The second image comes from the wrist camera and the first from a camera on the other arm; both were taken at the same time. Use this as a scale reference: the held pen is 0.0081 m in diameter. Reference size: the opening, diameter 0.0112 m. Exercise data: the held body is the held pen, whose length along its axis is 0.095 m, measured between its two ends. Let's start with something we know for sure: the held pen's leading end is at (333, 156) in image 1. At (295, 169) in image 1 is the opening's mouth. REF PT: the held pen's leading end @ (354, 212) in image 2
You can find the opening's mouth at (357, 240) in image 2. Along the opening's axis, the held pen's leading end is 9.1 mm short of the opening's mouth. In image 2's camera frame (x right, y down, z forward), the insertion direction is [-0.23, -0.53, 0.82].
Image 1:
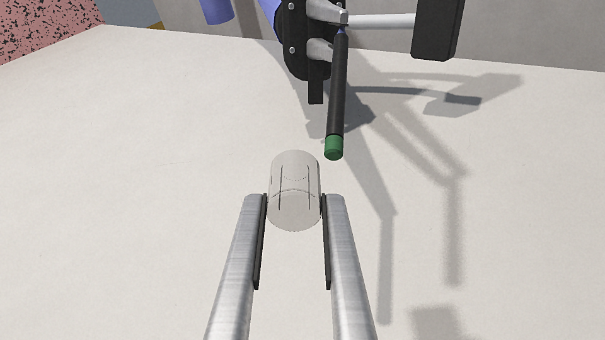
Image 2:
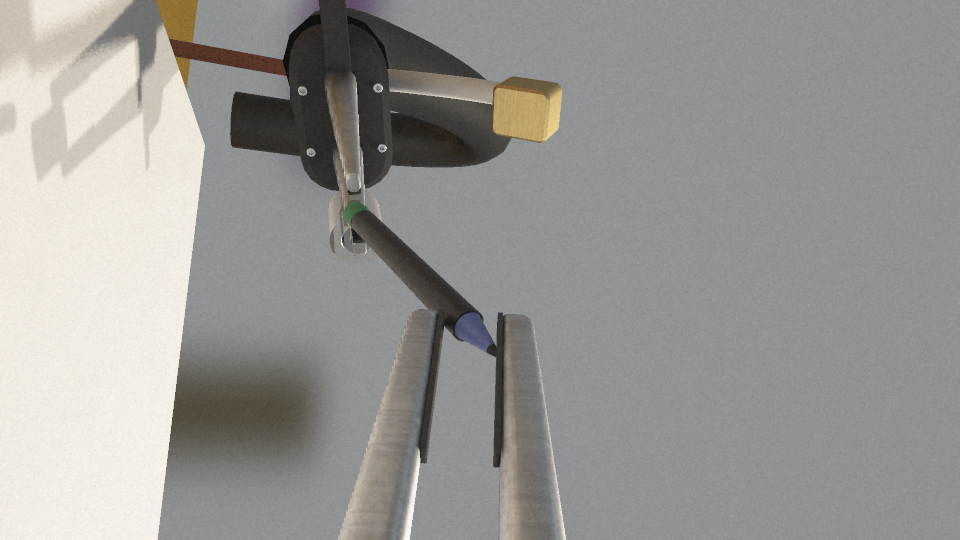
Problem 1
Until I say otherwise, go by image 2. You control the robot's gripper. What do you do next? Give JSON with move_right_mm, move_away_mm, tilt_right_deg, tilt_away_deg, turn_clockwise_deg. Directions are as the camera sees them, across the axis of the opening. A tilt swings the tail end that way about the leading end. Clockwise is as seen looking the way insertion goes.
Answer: {"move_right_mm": 0.0, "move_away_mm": 16.0, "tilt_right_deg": -16, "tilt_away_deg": 6, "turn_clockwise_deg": 0}
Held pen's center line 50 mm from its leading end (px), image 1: (338, 77)
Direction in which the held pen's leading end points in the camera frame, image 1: [-0.10, 0.81, -0.58]
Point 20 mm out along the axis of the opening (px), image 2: (361, 269)
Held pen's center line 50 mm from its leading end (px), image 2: (413, 271)
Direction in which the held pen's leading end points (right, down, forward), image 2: [-0.49, -0.39, 0.78]
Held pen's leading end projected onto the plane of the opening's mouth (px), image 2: (352, 200)
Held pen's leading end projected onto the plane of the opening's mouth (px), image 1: (334, 170)
